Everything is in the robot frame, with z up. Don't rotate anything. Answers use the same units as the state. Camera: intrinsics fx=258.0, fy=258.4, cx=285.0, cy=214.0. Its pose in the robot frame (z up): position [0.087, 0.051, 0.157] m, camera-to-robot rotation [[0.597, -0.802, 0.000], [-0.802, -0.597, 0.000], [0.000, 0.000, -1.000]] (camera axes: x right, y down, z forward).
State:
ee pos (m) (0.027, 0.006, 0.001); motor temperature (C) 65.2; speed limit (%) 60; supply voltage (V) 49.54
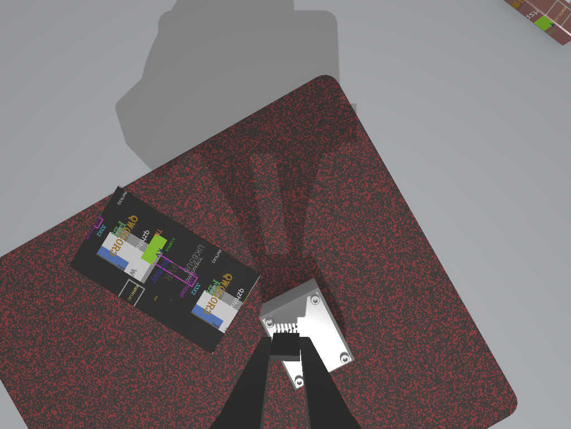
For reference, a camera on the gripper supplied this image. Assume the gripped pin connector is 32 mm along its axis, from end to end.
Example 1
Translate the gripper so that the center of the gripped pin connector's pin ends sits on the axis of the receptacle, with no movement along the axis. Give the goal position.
(0.027, 0.005, 0.001)
